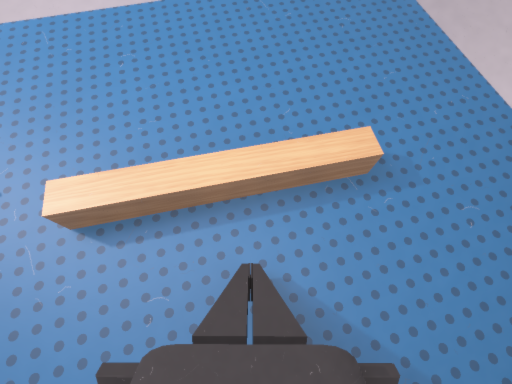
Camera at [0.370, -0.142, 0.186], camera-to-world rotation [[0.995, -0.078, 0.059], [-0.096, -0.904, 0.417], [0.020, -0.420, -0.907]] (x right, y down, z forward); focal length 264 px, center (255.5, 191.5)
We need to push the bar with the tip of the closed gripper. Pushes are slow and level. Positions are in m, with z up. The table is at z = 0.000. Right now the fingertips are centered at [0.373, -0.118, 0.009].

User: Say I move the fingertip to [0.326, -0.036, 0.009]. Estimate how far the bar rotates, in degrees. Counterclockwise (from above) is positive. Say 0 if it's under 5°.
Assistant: -17

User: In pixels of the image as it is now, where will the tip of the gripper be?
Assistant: [179, 168]

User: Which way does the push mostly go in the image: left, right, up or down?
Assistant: up

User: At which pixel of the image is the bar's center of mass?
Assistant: [223, 176]

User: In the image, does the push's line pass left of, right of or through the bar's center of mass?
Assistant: Left of it

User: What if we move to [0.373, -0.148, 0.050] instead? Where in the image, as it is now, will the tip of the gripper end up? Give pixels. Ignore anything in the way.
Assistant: [256, 328]

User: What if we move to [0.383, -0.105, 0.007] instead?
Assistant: [263, 252]

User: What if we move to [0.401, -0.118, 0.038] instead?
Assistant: [302, 262]

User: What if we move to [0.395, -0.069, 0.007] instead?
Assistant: [275, 202]

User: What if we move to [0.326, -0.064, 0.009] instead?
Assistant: [179, 202]

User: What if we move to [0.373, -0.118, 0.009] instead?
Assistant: [250, 274]
